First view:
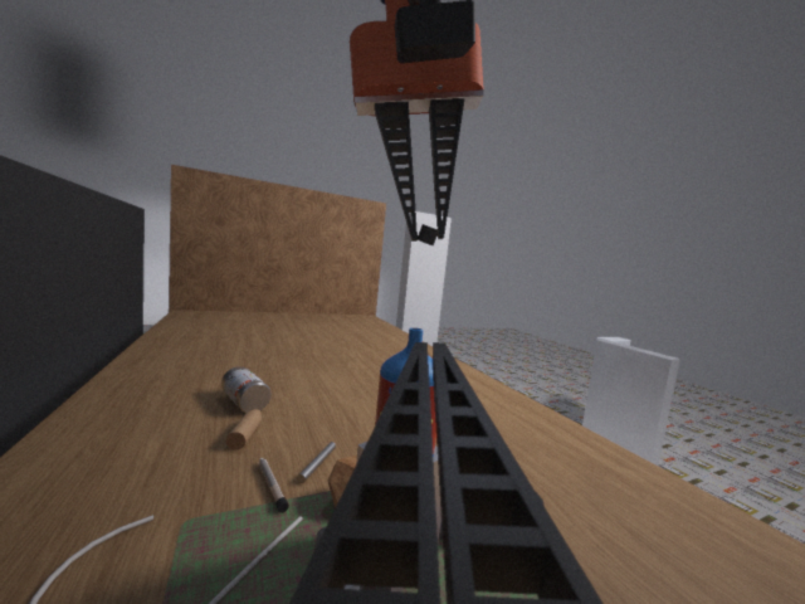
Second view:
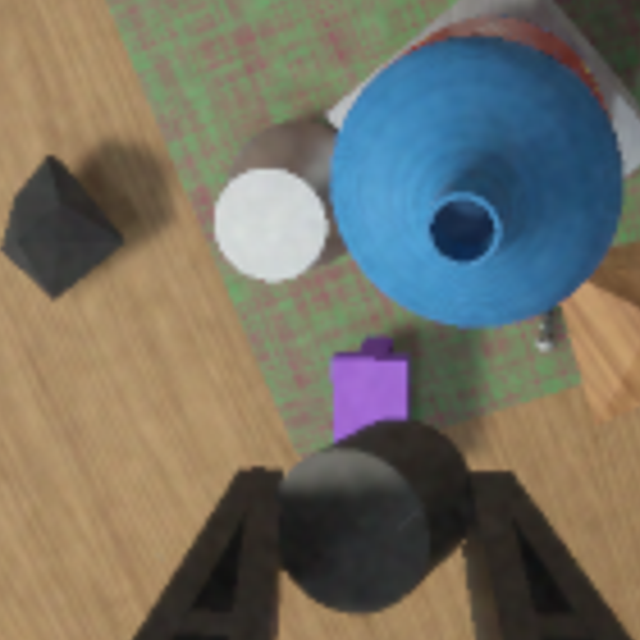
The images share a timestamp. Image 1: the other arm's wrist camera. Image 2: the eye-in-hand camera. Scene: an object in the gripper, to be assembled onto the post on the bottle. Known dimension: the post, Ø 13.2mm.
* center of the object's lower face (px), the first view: (424, 242)
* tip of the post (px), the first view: (416, 329)
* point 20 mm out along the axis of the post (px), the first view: (418, 307)
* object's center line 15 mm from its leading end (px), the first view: (430, 227)
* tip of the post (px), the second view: (462, 230)
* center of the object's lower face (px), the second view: (402, 493)
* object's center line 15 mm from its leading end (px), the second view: (349, 532)
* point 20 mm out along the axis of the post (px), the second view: (453, 260)
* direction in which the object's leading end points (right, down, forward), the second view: [0.44, -0.13, 0.89]
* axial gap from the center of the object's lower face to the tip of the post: 79 mm
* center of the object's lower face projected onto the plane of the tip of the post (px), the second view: (457, 297)
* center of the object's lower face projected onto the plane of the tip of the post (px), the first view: (415, 326)

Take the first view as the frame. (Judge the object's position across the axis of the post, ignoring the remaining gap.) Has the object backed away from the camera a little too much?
Yes

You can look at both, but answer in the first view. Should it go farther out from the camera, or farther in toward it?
Farther in toward the camera, 11 mm.

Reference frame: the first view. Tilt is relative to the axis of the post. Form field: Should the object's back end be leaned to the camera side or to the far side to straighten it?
The back end should be leaned 7° to the far side.

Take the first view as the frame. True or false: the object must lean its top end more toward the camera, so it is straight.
False
